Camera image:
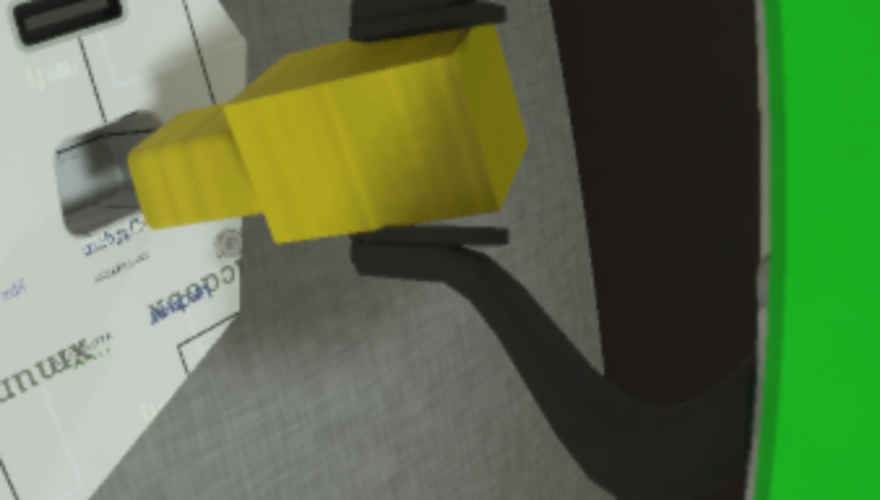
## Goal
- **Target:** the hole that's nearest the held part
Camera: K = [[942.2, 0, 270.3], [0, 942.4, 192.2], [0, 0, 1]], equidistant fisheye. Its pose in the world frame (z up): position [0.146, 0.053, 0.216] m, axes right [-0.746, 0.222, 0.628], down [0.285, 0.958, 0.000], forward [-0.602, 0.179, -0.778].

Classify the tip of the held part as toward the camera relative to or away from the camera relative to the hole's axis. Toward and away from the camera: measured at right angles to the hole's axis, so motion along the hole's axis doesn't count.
away
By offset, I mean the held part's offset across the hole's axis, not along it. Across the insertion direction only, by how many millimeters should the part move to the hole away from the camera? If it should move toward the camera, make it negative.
-4.1 mm
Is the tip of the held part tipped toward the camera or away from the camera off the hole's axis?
toward
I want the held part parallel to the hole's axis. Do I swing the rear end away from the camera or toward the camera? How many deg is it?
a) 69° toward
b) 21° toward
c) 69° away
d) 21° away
b
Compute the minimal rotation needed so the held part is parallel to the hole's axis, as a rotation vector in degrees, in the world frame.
[-2, 22, 0]
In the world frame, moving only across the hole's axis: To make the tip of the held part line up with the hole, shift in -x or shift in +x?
+x
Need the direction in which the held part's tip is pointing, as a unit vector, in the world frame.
[0.37, 0.04, -0.93]
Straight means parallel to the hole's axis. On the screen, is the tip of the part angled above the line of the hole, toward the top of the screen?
No
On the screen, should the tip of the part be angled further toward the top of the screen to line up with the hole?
Yes
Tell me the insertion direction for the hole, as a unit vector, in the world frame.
[0.00, 0.00, -1.00]
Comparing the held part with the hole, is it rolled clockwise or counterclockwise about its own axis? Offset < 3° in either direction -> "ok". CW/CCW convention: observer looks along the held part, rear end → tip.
counterclockwise
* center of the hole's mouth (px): [118, 170]
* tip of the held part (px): [166, 168]
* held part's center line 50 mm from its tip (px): [440, 113]
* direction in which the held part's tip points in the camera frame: [-0.85, 0.15, 0.51]
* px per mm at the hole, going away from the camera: 4.9
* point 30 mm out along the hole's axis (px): [216, 167]
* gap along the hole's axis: 9.6 mm
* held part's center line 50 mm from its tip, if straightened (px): [375, 160]
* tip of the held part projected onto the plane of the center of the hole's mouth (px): [138, 169]
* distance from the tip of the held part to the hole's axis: 4.1 mm
